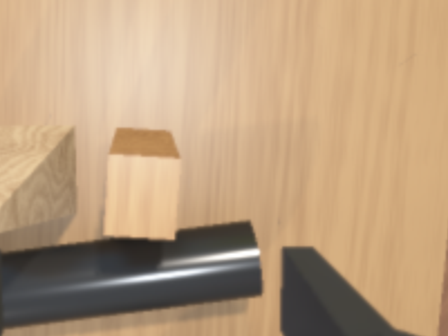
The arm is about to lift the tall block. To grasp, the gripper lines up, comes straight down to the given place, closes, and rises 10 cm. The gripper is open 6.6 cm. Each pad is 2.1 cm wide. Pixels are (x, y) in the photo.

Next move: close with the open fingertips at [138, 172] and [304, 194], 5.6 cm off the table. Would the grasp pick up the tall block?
No
